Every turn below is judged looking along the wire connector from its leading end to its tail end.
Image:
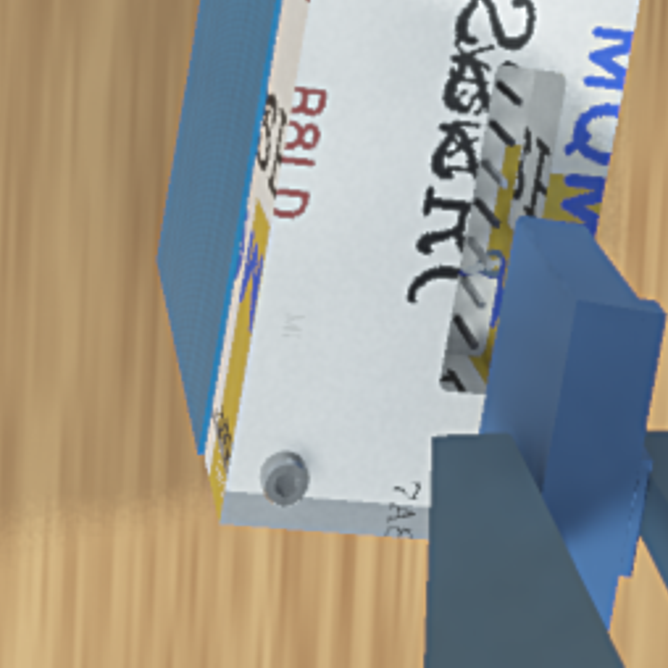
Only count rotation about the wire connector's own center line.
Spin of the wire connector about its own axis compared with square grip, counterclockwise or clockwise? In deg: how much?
11 degrees counterclockwise

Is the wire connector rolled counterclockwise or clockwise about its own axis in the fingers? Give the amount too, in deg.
11 degrees counterclockwise
